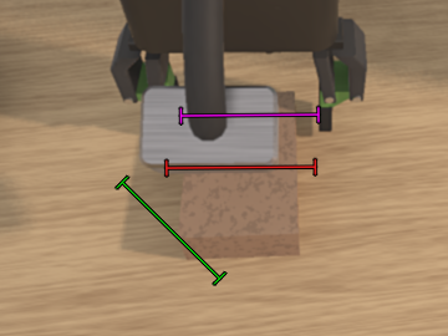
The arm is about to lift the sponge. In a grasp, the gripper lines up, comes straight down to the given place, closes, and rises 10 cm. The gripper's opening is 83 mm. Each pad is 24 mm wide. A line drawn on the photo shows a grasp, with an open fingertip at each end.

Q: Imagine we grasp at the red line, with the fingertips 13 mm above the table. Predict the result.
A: It's held firmly, and lifts cleanly.
